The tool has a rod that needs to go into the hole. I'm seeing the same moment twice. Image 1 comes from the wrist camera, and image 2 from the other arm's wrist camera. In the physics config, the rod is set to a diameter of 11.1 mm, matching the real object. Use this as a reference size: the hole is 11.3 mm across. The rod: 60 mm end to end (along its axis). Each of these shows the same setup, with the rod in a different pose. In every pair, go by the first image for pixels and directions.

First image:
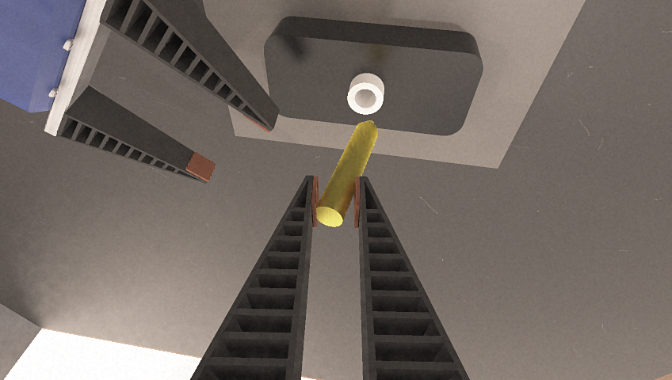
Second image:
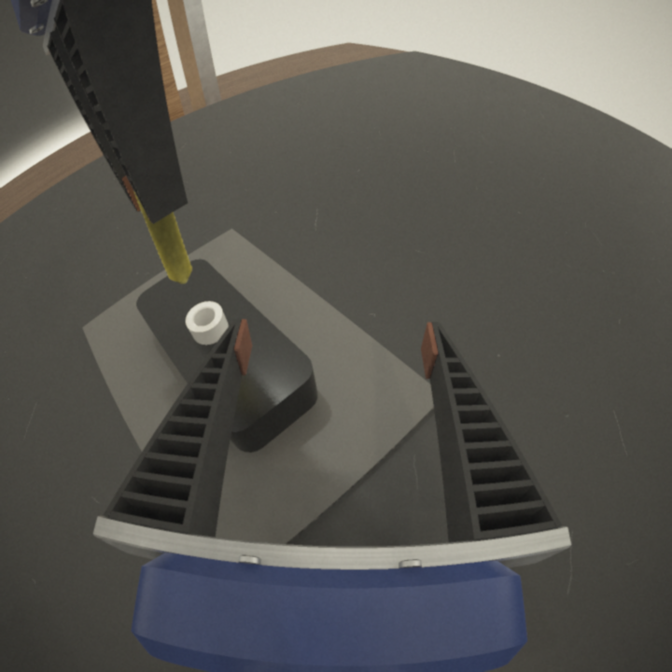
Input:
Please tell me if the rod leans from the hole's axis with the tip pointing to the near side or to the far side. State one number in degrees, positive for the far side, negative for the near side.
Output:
-1
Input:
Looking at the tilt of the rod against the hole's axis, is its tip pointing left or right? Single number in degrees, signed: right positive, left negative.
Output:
10
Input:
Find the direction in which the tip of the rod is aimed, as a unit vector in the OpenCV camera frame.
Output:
[0.32, -0.70, 0.64]
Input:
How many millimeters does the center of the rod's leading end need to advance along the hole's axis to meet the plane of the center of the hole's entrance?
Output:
21.6 mm

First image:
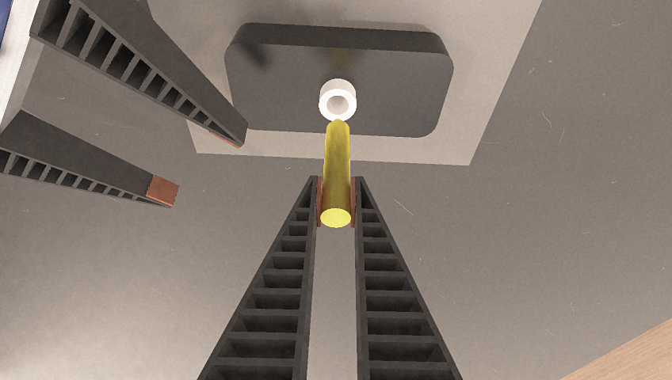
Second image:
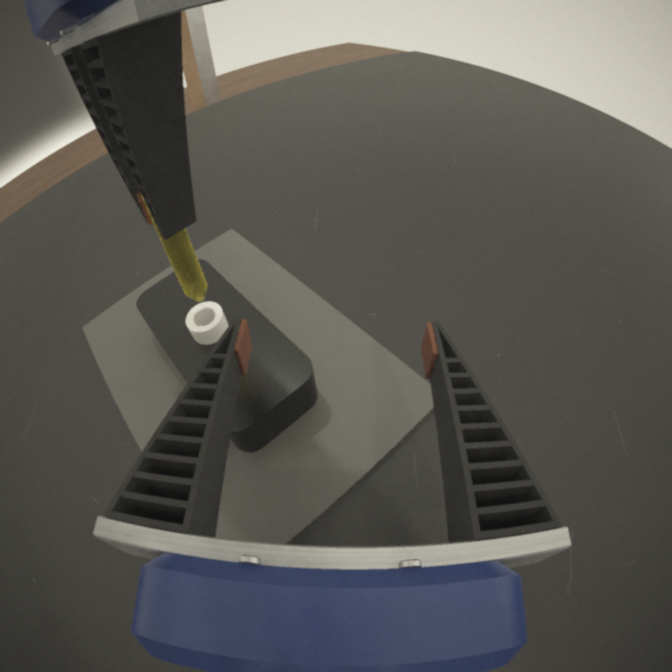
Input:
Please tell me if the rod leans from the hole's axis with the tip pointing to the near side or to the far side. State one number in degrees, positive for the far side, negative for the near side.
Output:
-1
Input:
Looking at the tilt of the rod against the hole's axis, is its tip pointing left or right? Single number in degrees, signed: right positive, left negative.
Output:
0
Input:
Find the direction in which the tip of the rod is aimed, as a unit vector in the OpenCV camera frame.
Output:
[0.02, -0.73, 0.69]
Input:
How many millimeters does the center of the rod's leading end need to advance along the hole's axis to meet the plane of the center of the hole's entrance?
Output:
10.4 mm

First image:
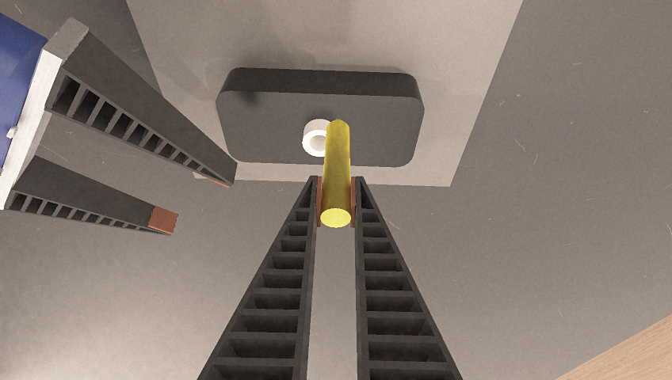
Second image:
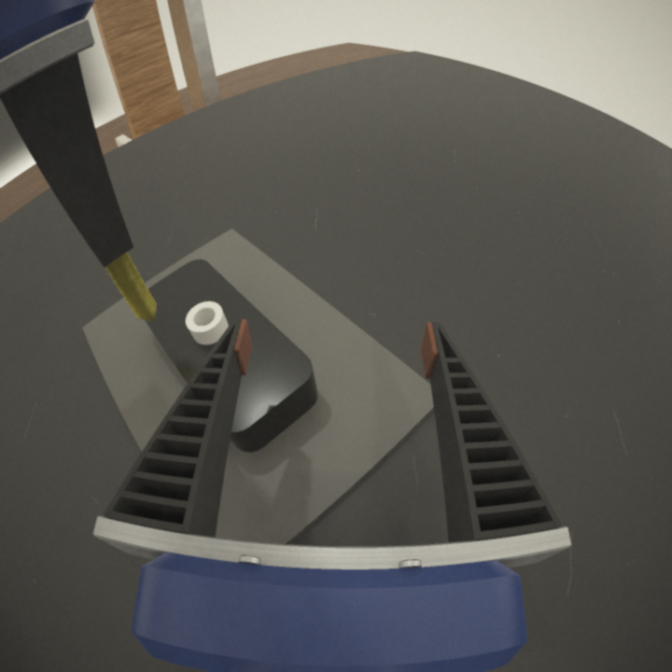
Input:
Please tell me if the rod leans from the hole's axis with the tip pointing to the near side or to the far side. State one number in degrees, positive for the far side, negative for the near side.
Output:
0
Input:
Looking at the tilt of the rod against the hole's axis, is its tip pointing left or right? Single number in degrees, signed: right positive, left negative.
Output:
0
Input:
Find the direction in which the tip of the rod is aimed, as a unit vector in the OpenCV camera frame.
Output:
[0.02, -0.73, 0.69]
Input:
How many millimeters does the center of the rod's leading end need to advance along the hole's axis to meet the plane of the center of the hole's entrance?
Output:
9.3 mm
